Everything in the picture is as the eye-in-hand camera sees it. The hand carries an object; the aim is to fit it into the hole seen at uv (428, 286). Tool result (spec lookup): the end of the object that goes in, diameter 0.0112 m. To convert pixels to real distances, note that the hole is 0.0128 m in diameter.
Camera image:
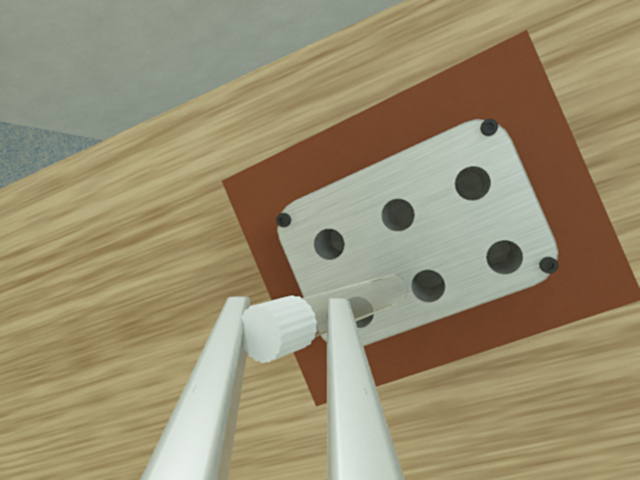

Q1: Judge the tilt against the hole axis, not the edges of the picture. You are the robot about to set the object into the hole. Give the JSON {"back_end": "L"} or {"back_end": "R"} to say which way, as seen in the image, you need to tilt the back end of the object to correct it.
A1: {"back_end": "R"}
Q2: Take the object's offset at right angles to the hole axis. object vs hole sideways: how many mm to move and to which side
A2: 11.8 mm, right
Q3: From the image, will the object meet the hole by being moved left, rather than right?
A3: No
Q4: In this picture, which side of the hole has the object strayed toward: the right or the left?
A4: It has strayed toward the left.
